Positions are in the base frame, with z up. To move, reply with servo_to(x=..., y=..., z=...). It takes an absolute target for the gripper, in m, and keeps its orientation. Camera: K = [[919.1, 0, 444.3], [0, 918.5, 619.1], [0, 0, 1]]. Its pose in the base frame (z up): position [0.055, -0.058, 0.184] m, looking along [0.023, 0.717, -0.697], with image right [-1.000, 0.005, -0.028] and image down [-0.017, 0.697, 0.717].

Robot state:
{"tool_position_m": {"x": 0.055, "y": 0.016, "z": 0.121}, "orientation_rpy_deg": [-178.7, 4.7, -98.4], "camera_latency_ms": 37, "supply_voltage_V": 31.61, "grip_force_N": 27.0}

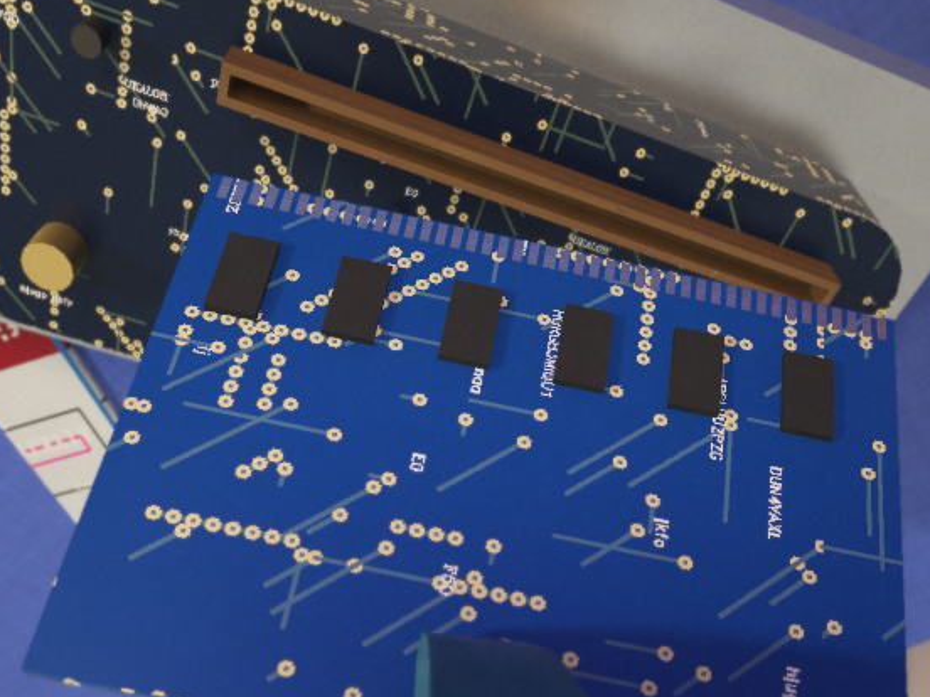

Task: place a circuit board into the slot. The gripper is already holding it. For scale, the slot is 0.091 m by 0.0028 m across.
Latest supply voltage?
31.61 V
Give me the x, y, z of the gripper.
{"x": 0.055, "y": 0.016, "z": 0.121}
